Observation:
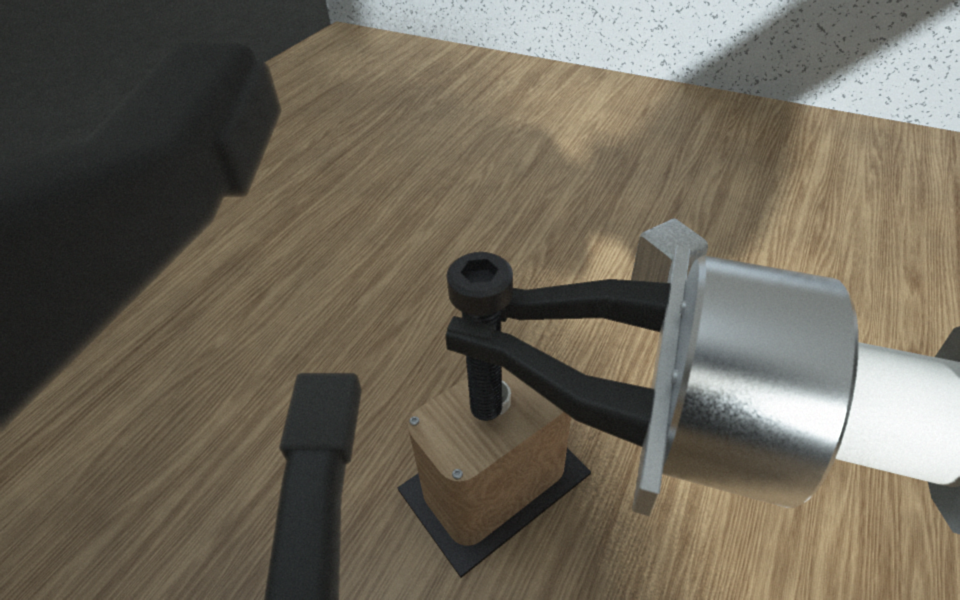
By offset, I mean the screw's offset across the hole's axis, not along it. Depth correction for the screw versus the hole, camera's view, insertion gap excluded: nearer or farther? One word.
farther
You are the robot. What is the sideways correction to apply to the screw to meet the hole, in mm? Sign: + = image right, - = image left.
+3.1 mm
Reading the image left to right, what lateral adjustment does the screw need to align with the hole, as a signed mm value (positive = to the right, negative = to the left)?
+3.1 mm
